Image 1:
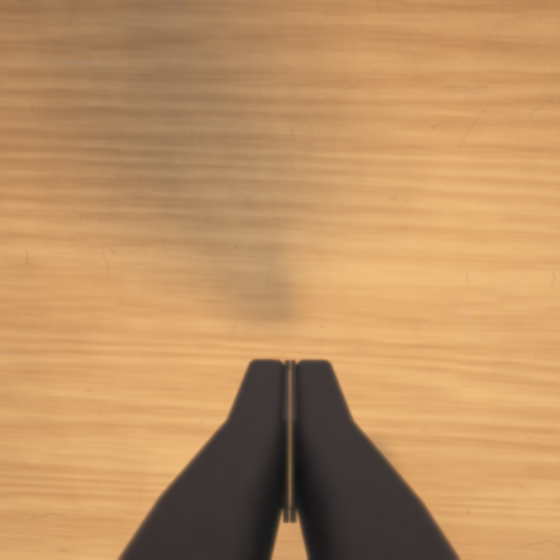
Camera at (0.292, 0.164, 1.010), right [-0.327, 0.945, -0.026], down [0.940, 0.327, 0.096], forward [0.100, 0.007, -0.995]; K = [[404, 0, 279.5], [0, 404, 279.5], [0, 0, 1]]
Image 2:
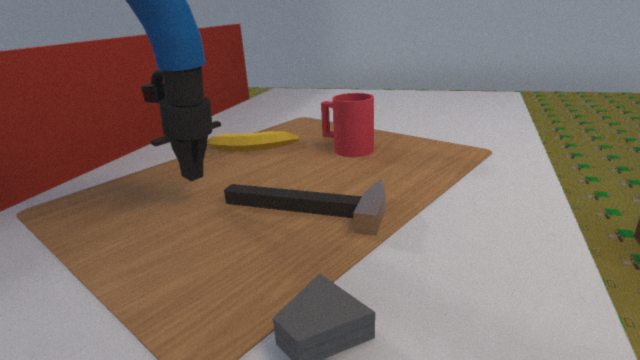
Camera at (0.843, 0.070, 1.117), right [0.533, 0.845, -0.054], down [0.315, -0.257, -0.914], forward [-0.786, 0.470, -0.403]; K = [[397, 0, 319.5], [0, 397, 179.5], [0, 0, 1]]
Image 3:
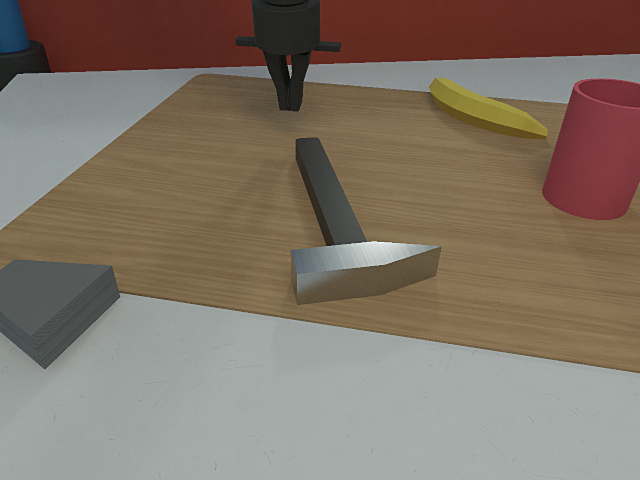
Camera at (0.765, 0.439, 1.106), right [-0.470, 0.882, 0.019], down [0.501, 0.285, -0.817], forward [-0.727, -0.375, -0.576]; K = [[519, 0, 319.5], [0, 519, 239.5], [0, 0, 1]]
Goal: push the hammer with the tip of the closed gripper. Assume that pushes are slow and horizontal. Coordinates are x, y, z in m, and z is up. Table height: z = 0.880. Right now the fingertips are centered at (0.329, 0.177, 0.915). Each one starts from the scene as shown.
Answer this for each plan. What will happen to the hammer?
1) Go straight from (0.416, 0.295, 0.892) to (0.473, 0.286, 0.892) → It slides, and turns counterclockwise by about 35° (seen from above).
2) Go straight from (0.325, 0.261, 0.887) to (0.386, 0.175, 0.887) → It slides, and turns counterclockwise by about 20° (seen from above).
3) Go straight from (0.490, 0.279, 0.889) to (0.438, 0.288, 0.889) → It slides, and turns clockwise by about 20° (seen from above).
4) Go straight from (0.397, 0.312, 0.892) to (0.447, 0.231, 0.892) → It slides, and turns counterclockwise by about 30° (seen from above).
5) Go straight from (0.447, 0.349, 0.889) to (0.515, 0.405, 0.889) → It slides, and turns clockwise by about 40° (seen from above).
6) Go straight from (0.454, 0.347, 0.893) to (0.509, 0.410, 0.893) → It slides, and turns clockwise by about 35° (seen from above).
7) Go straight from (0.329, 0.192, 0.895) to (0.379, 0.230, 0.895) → It slides along with almost no turn.
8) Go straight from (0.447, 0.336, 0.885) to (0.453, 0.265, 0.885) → It slides, and turns counterclockwise by about 30° (seen from above).
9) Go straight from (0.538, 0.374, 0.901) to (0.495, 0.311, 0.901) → It slides along with almost no turn.
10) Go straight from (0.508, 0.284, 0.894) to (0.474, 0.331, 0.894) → It slides, and turns clockwise by about 45° (seen from above).
